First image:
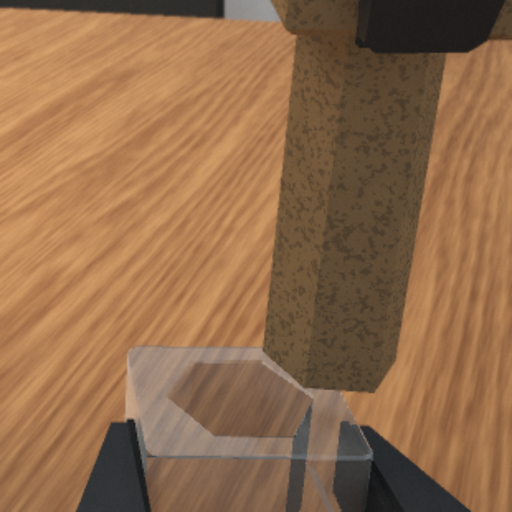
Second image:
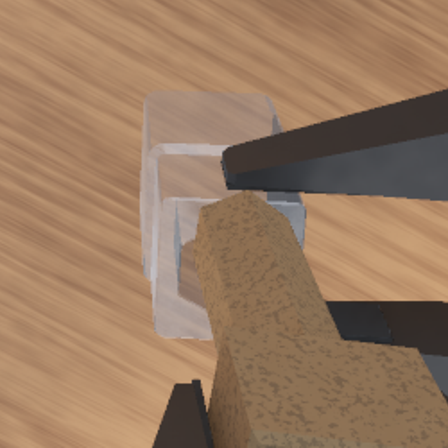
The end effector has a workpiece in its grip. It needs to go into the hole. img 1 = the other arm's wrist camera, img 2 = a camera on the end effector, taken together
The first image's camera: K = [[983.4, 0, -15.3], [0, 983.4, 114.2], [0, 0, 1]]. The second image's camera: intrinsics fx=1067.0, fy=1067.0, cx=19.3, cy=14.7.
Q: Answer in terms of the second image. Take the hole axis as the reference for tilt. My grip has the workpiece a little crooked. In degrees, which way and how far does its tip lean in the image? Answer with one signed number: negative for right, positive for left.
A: 3°
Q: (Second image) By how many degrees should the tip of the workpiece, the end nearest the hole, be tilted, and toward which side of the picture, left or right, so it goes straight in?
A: 3° to the right
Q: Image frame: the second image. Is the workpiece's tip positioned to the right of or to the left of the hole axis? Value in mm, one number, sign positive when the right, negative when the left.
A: 3.4
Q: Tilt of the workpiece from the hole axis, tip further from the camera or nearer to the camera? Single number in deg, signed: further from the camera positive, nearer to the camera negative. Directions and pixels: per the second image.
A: -1
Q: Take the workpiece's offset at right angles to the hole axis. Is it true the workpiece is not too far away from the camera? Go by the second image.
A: Yes
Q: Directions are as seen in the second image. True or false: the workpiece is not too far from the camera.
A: True
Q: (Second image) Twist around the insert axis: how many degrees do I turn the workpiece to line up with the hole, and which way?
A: 6°, counterclockwise
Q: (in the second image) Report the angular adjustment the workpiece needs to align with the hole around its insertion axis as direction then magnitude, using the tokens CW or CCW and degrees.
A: CCW 6
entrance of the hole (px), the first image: [240, 395]
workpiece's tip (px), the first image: [328, 356]
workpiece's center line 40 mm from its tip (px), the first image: [365, 85]
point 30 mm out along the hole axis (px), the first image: [256, 202]
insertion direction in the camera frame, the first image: [0.01, 0.95, 0.32]
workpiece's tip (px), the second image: [239, 234]
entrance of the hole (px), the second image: [228, 272]
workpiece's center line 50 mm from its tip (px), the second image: [301, 415]
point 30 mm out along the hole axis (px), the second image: [248, 368]
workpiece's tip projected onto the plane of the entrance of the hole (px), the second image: [235, 216]
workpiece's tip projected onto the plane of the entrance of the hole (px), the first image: [323, 399]
